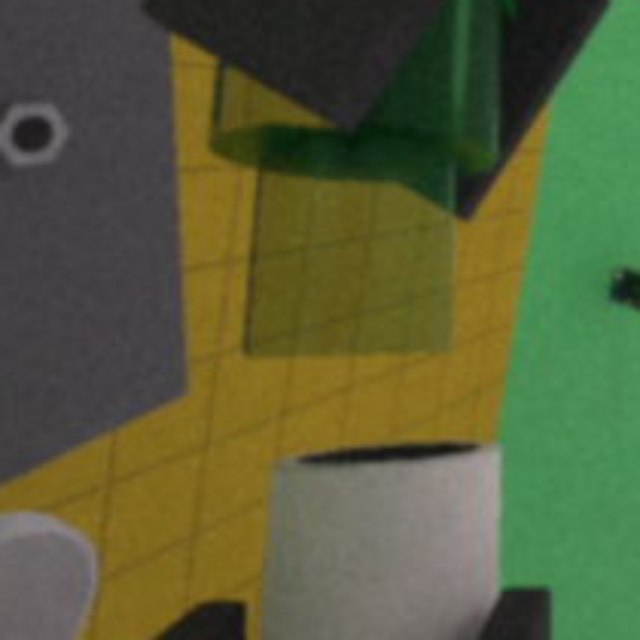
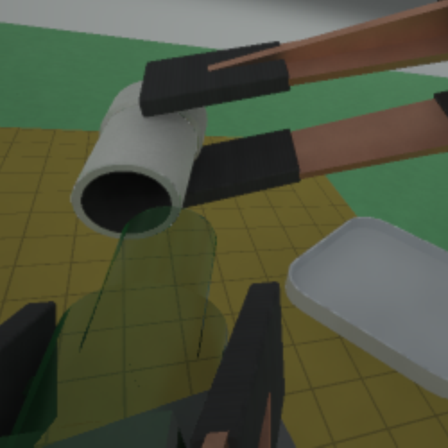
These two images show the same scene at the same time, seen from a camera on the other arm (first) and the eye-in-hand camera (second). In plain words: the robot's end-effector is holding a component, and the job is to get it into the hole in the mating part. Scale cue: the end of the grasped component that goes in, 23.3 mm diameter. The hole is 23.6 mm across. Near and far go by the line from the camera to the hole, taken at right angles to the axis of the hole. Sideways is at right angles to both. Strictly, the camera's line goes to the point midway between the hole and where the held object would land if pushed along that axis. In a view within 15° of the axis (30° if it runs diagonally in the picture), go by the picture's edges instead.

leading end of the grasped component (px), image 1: (349, 354)
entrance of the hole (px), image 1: (390, 452)
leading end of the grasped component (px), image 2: (170, 238)
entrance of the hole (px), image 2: (127, 203)
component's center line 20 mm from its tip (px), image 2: (150, 314)
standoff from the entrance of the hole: 13 mm
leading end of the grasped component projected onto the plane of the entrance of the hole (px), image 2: (180, 199)
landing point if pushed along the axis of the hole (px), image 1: (343, 467)

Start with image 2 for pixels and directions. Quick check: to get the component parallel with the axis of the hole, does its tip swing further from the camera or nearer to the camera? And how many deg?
0°

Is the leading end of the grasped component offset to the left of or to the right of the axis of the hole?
right

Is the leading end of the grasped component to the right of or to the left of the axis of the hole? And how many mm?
13 mm right
